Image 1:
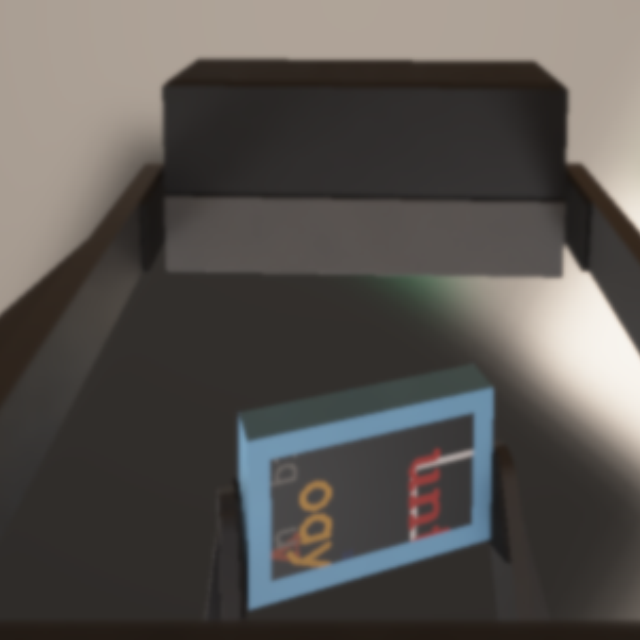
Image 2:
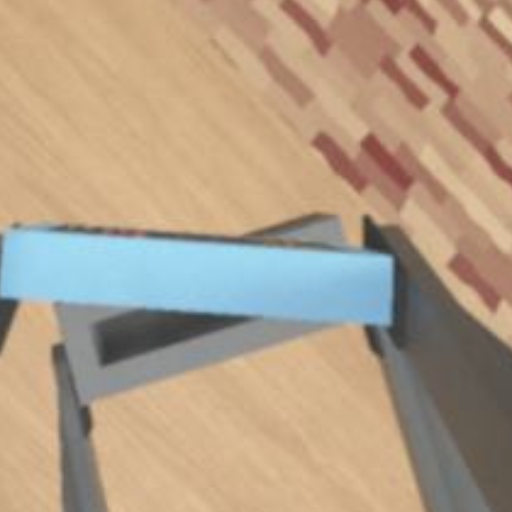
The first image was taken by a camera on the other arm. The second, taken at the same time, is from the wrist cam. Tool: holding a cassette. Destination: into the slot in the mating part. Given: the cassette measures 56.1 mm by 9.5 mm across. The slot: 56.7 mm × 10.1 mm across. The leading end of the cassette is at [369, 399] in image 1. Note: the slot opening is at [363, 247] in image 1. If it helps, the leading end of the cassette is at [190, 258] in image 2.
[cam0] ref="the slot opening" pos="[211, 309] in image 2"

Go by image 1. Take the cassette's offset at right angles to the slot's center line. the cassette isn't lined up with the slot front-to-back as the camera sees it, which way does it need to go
forward, toward the camera
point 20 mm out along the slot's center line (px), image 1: [363, 345]
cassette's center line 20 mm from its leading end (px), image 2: [192, 267]
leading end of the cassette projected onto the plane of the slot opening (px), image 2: [186, 244]
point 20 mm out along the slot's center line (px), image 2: [215, 322]
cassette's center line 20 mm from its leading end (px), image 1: [369, 484]
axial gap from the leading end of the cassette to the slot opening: 42 mm
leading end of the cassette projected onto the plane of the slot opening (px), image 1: [370, 215]

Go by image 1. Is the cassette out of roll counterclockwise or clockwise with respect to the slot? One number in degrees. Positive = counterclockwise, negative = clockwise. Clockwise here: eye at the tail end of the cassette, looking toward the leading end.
-20.6

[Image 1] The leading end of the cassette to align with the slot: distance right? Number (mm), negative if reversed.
-1

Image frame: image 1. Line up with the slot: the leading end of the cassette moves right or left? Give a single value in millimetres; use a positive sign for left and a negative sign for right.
1

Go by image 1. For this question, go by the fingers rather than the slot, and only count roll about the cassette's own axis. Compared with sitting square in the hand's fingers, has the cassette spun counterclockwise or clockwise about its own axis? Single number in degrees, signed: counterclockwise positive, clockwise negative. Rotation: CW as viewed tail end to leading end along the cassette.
-5.1
